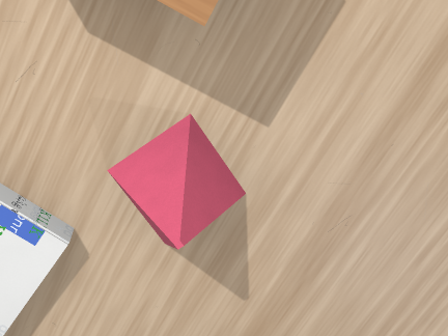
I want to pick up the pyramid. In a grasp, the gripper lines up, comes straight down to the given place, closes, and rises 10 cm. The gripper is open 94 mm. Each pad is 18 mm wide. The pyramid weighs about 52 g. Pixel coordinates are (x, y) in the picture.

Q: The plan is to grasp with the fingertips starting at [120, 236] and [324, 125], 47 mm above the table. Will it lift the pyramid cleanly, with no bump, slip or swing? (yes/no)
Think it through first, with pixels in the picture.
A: Way in: clear.
The fingers overlap it by 20 mm from their tips.
Width at the pads: 15 mm
Once gripped, the pads press on it about 20° from head-on.
Weight: about 52 g
Center of mass: [177, 196], 3 mm horizontally from the middle of where it's gripped
The pads can hold that.
Answer: yes
